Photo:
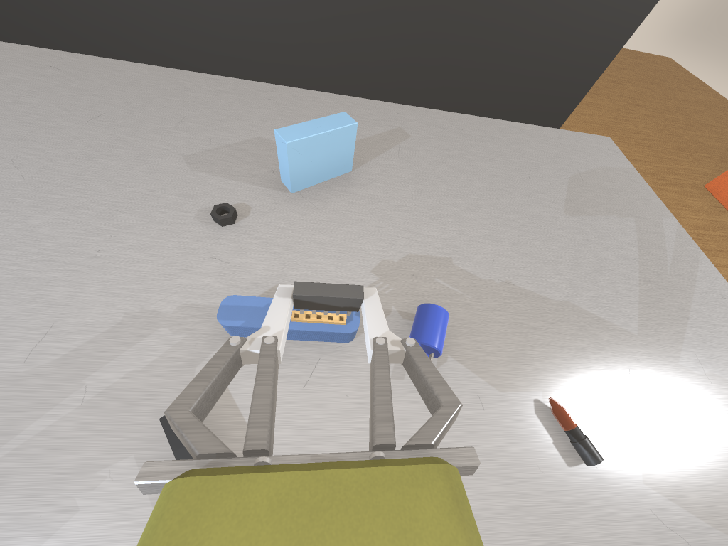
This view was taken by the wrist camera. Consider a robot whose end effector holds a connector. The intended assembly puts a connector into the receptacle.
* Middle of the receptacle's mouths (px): (319, 316)
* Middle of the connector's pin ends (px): (325, 313)
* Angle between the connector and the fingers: 63 degrees
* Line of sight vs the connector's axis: 23 degrees
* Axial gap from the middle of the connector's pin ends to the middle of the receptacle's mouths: 8 mm
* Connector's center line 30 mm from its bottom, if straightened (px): (326, 293)
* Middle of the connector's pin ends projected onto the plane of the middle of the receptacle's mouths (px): (325, 317)
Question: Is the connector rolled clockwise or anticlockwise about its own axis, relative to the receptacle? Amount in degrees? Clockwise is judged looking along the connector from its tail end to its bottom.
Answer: Anticlockwise, 3 degrees
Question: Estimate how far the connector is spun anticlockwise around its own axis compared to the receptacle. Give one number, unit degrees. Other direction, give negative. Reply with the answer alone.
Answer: 3
